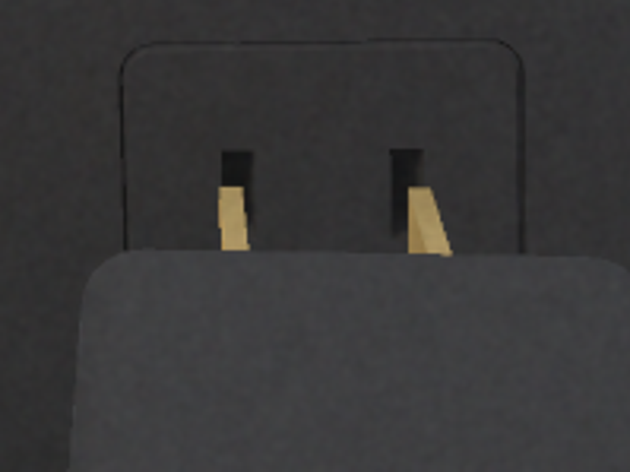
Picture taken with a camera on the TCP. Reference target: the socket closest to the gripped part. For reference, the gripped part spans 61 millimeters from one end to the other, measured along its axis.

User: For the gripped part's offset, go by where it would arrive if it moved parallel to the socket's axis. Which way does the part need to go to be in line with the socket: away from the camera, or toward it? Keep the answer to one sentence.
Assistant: It needs to go away from the camera.

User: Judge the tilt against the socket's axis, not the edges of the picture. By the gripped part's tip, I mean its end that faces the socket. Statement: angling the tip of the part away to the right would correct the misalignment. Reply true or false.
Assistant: false

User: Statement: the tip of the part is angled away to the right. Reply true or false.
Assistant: true
